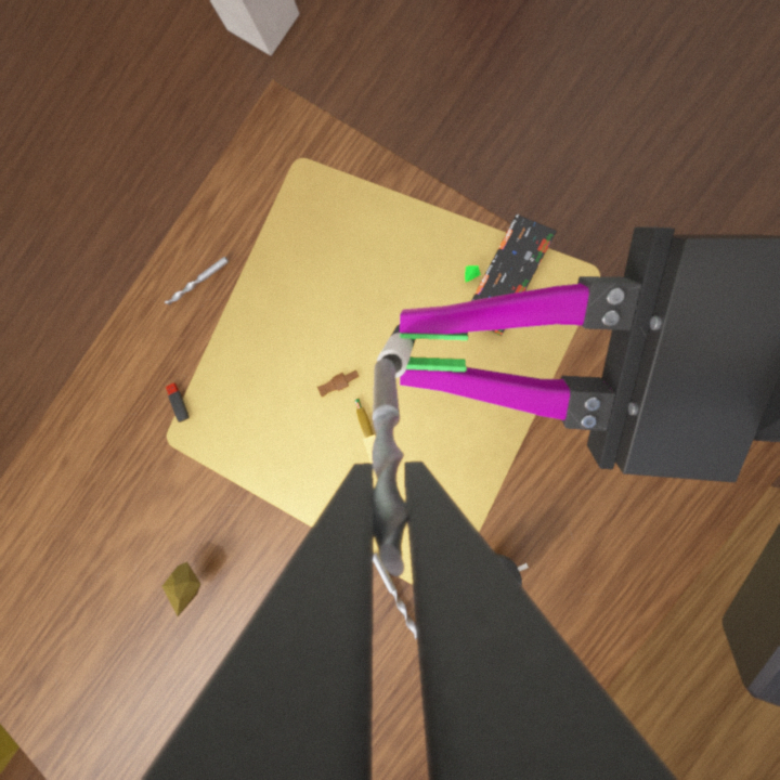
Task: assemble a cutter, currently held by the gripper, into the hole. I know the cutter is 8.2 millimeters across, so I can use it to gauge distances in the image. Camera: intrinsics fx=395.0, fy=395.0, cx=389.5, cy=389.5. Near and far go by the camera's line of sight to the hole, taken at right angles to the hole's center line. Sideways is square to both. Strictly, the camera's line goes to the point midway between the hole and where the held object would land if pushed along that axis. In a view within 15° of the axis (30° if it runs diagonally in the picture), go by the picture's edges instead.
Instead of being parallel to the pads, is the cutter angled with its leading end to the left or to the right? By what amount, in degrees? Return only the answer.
0°
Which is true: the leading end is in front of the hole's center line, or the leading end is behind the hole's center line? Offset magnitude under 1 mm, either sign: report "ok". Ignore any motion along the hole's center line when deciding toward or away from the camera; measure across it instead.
Behind
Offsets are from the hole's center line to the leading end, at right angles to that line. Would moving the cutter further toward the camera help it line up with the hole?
Yes
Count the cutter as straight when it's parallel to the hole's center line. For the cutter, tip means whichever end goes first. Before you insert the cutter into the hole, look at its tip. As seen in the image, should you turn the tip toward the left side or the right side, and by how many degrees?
The right side, 10 degrees
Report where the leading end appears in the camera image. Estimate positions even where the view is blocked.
(384, 367)
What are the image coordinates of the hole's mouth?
(391, 364)
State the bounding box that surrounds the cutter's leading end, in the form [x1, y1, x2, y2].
[376, 360, 392, 375]
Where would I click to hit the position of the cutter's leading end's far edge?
(381, 375)
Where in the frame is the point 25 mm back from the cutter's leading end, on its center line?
(385, 394)
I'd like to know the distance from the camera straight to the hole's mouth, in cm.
15.4 cm
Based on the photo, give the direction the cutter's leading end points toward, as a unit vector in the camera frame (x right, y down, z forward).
[-0.03, -0.40, 0.91]
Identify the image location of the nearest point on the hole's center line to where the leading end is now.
(391, 364)
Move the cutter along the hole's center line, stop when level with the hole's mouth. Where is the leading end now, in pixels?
(384, 367)
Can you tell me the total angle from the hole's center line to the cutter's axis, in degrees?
11
